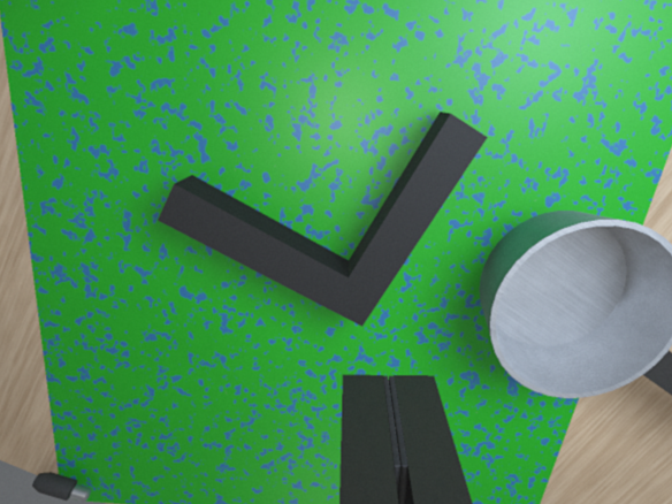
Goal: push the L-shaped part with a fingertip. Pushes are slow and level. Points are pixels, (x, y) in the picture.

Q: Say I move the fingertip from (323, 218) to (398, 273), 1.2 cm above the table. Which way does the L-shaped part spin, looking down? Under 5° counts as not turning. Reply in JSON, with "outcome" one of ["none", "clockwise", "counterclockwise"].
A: {"outcome": "none"}
